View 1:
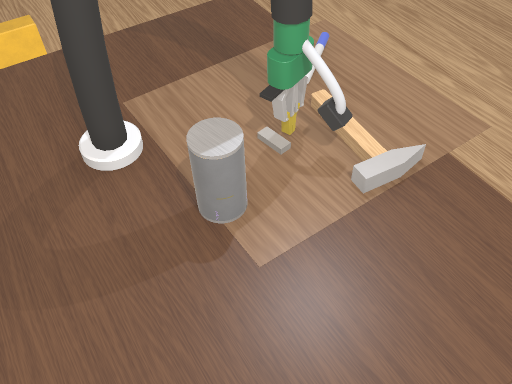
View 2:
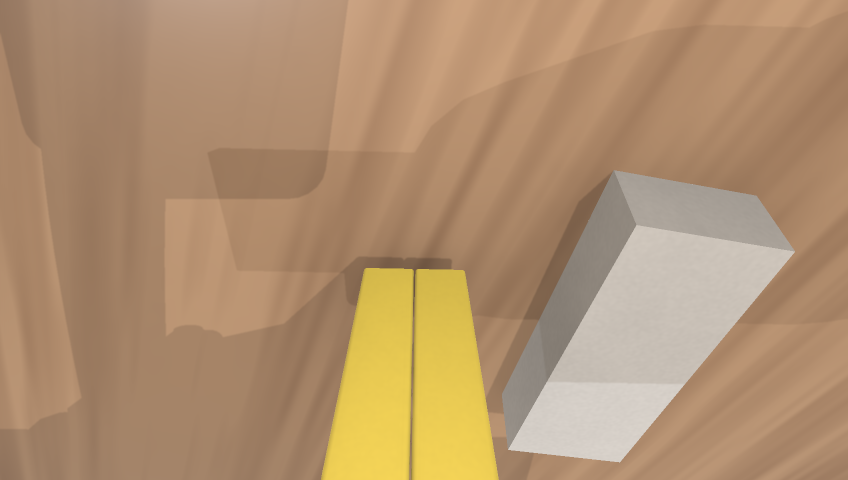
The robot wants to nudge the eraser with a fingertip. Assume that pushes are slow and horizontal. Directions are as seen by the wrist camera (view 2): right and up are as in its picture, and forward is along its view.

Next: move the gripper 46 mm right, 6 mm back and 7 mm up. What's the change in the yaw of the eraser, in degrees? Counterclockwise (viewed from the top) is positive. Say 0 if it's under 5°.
-46
